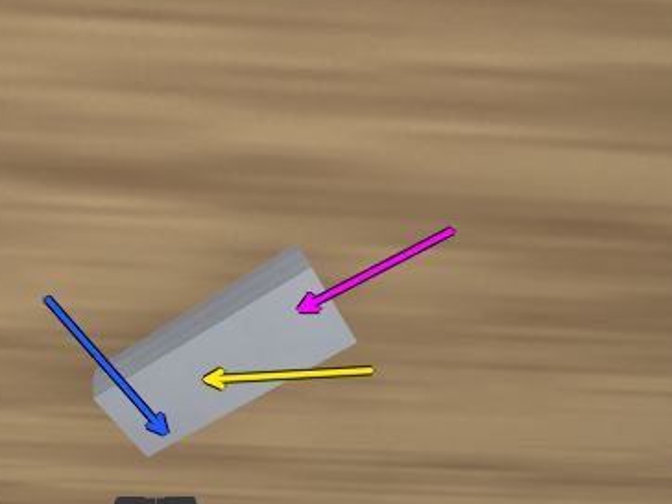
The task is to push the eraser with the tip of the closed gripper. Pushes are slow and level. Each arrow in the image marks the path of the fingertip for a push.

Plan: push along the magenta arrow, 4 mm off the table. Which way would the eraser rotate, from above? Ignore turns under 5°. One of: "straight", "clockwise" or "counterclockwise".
straight
